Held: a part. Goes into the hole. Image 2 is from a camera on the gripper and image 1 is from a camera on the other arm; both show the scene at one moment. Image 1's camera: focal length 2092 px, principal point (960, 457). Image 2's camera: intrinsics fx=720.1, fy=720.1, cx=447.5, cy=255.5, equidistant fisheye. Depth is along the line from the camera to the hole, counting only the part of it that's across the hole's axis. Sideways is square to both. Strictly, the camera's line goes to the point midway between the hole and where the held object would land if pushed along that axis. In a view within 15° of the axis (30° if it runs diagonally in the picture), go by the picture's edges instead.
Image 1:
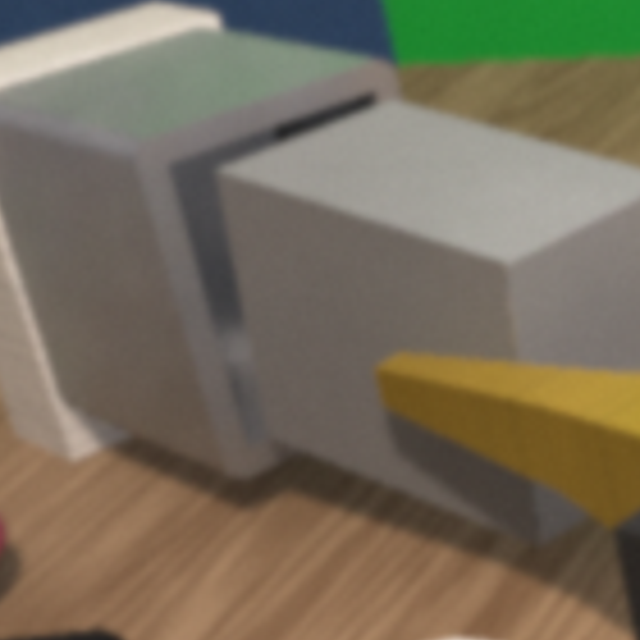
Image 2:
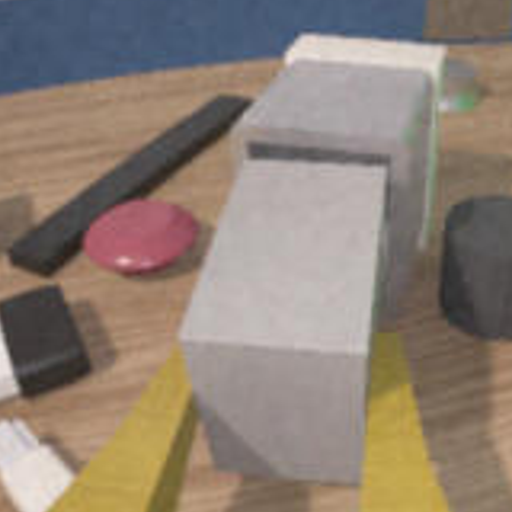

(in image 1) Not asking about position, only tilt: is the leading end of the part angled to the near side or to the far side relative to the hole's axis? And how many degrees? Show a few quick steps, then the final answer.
Leading end at (329, 266)
50 mm back along its center line: (570, 349)
If it were straight, that would be at (535, 328)
The difference has a component of 41.4 px to the far side
At about 5.47 px/mm, that's 41.4 / 5.47 = 7.6 mm
Its tail end leans asin(7.6 / 50) = 9° that way, so its leading end points to the near side
Answer: 9 degrees to the near side
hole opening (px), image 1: (311, 268)
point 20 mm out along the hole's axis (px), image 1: (388, 292)
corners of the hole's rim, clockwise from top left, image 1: (167, 164), (374, 91), (437, 360), (248, 448)
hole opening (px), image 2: (318, 229)
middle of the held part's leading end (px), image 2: (316, 235)
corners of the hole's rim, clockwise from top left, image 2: (246, 141), (391, 155), (385, 308), (258, 291)
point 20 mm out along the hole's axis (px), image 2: (298, 273)
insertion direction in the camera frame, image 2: [0.09, -0.55, 0.83]
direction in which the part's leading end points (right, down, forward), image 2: [-0.01, -0.65, 0.76]
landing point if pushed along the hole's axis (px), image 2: (320, 226)
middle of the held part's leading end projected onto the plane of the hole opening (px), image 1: (313, 262)
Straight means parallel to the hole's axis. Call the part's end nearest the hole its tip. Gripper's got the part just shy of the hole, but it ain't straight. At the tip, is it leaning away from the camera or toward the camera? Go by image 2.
Toward
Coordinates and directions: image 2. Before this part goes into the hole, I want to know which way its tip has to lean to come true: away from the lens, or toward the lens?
Away from the lens
